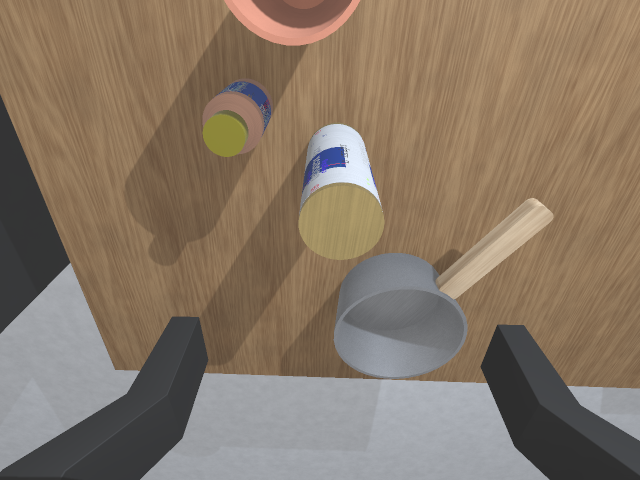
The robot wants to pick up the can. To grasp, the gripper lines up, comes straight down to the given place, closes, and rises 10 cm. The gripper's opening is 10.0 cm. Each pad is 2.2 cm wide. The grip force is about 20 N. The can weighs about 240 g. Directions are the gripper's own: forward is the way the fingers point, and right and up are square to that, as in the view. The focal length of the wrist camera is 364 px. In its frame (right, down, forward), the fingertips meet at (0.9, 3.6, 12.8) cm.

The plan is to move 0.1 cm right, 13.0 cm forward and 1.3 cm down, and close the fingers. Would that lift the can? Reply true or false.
true
